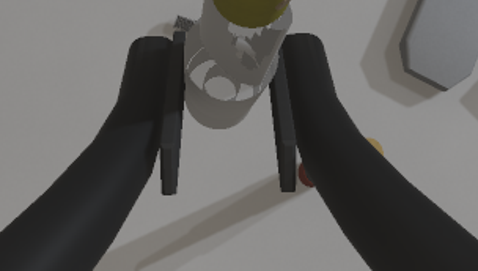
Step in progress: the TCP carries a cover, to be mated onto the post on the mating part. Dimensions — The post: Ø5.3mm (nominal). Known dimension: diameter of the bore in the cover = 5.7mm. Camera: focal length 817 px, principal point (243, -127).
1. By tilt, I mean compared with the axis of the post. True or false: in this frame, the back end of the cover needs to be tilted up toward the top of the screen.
False
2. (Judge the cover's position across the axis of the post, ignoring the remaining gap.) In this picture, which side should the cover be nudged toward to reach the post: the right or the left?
It should be nudged toward the right.
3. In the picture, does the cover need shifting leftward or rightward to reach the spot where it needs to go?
It needs shifting rightward.
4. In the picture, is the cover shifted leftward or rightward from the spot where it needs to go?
It's shifted leftward.
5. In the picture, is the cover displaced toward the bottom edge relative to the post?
No
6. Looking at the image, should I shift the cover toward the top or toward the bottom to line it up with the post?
Shift it toward the bottom of the image.
